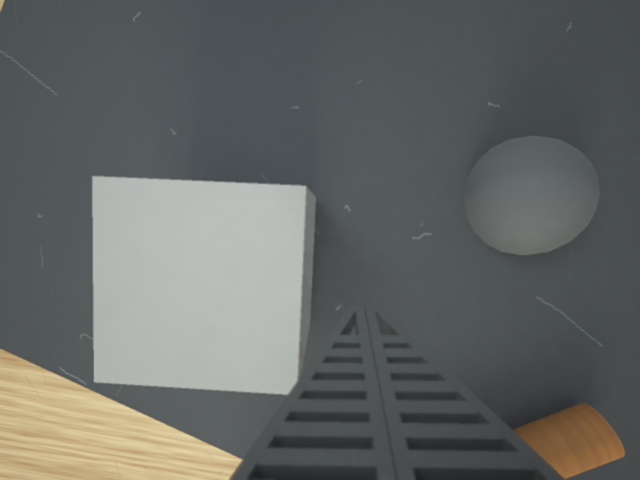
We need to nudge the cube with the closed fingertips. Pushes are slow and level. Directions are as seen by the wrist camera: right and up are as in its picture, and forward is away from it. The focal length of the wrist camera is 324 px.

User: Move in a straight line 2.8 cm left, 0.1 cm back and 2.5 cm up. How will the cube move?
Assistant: It slides, and turns counterclockwise by about 20° (seen from above).

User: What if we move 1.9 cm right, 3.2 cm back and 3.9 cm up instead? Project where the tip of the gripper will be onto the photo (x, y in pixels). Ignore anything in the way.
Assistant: (478, 156)

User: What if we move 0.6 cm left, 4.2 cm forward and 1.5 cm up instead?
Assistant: (335, 255)

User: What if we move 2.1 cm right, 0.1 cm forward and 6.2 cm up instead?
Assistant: (431, 108)

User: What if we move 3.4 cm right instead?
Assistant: (474, 311)
